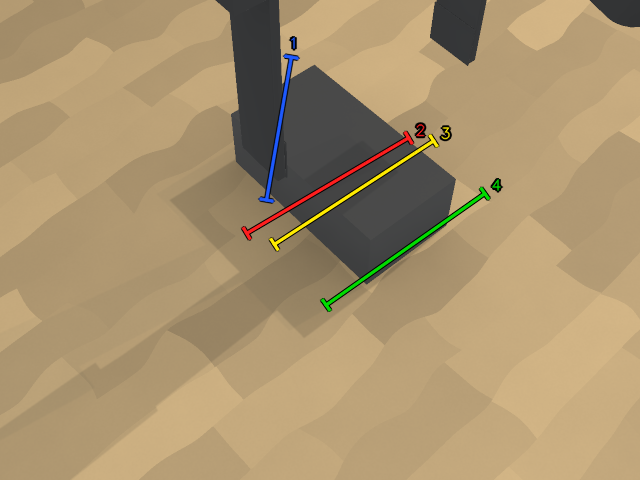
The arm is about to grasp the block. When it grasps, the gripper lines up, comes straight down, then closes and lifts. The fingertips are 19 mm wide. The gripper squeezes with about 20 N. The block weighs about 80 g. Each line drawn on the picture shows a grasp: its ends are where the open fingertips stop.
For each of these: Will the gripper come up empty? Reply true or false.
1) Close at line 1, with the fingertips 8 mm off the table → true
